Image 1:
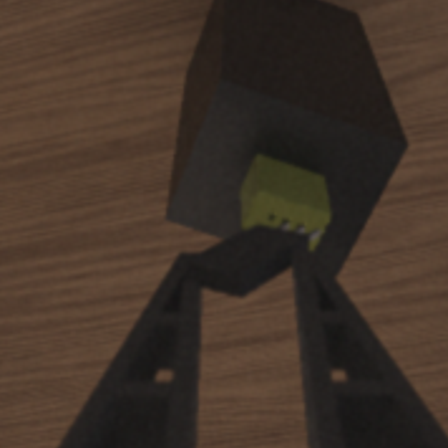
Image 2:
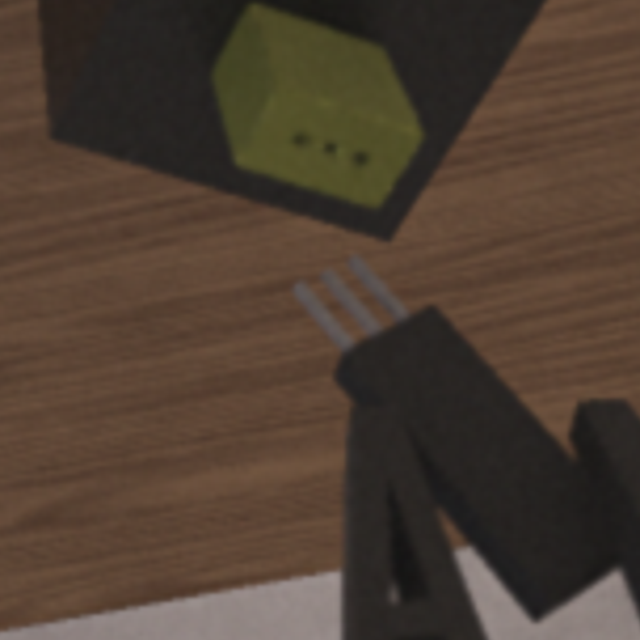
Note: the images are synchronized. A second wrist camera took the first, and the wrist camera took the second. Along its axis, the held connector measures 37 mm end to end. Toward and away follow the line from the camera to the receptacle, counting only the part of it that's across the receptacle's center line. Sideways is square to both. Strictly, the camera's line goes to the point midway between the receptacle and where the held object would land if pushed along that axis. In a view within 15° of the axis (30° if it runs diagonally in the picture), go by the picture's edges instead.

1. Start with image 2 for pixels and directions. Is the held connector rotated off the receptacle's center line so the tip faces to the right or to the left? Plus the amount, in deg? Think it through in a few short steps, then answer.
Tip at (325, 273)
30 mm back along its center line: (536, 518)
If it were straight, that would be at (401, 506)
The difference has a component of 125.9 px to the right
At about 11.91 px/mm, that's 125.9 / 11.91 = 10.6 mm
Its rear end leans asin(10.6 / 30) = 21° that way, so its tip points to the left
Answer: left, 21°
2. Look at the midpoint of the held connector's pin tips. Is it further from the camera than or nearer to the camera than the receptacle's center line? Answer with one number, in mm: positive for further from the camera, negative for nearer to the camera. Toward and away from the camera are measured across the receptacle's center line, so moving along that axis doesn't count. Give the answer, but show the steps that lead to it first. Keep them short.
Image 2: tip at (325, 273), receptacle at (330, 150)
Image 1: tip at (302, 228), receptacle at (285, 222)
Let g be the gap along the axis, d the offset away from image 2's camera, and s the offset to the right in image 2
s ≈ -4.6 mm
In image 2 it looks 11.3 mm out along the axis: 0.61 g + 0.8 d + 0.02 s = 11.3
In image 1 it looks 1.7 mm out along the axis: 0.51 g - 0.83 d + 0.23 s = 1.7
Solving: g = 12.8 mm, d = 4.5 mm
Answer: 4.5
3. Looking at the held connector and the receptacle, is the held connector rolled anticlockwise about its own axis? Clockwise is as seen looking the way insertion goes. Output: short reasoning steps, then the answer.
Across its tip, its midline runs from (293, 288) to (356, 257)
Matched to the receptacle, that would run from (299, 278) to (350, 267)
So it's rolled about 22° anticlockwise
Answer: yes
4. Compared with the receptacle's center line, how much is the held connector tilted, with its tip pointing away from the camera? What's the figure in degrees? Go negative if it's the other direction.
-25
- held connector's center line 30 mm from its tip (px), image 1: (231, 268)
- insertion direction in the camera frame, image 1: [0.07, -0.51, 0.86]
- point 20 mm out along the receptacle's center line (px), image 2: (375, 272)
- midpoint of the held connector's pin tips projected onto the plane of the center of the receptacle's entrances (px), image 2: (300, 197)
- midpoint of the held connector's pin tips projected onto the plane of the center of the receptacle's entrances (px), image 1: (298, 198)
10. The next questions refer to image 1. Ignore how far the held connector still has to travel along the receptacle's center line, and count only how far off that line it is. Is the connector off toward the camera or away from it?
toward
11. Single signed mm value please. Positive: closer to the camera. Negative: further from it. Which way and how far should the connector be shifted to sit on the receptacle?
-5.6
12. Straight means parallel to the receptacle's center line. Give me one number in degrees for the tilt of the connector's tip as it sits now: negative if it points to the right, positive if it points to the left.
-26°
